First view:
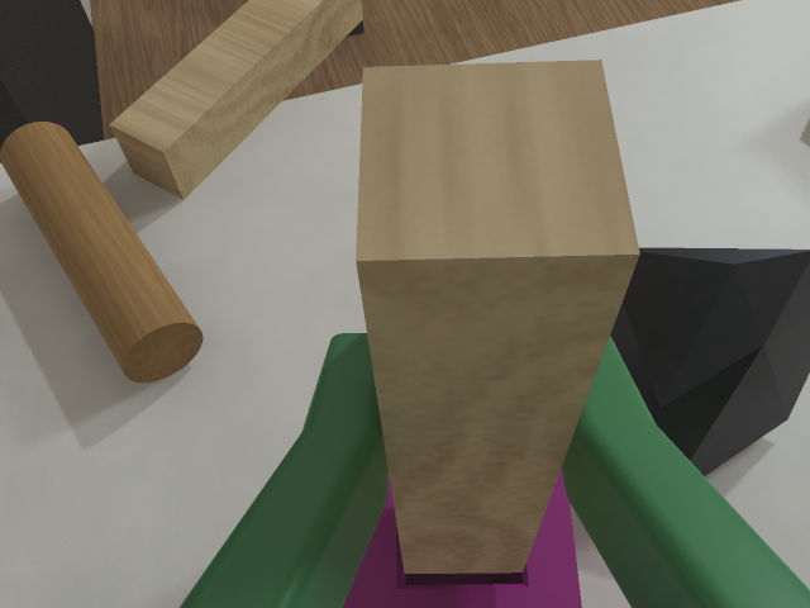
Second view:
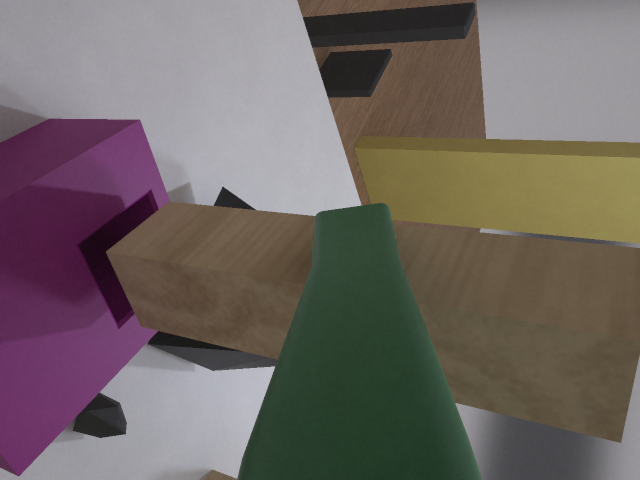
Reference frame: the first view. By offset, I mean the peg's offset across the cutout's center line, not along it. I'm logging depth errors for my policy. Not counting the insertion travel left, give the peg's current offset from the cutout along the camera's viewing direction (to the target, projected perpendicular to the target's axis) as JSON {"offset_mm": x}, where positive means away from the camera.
{"offset_mm": -1}
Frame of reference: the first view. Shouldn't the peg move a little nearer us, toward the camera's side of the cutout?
No
